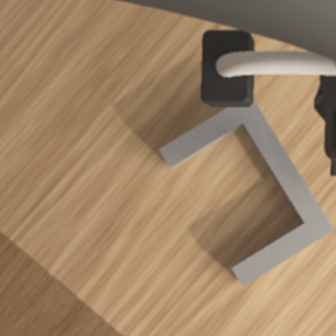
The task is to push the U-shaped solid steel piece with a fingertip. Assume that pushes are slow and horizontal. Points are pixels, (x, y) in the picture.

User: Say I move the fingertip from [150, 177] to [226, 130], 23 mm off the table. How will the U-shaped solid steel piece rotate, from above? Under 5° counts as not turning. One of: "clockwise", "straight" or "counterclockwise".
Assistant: clockwise
